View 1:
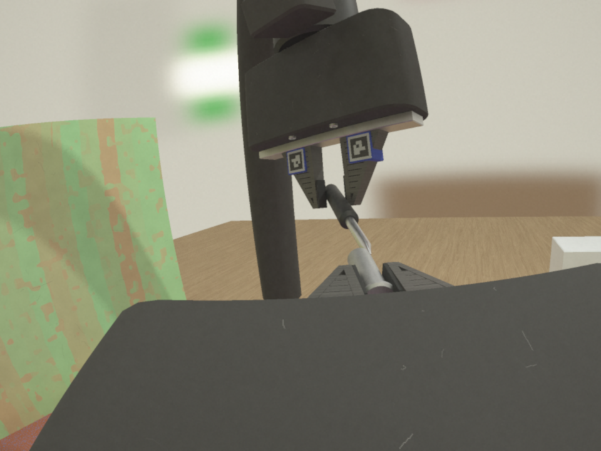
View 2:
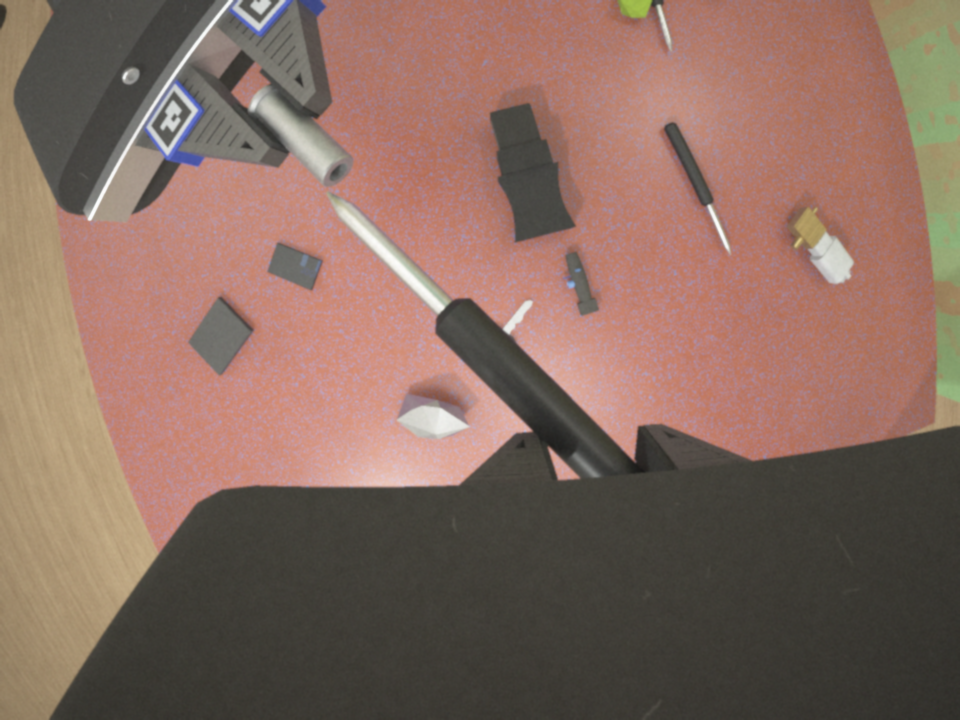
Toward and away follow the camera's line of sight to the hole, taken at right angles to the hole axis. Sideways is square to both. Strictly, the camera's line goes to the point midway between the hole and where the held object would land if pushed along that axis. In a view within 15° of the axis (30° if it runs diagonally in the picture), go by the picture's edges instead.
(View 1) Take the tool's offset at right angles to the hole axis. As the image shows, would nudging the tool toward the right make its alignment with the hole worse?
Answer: Yes

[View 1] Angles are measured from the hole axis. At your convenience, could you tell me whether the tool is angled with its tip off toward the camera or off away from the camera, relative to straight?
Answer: Away

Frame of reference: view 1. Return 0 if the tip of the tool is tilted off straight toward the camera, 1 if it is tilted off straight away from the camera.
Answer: 1

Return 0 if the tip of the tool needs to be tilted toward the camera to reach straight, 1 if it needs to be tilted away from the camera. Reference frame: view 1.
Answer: 0
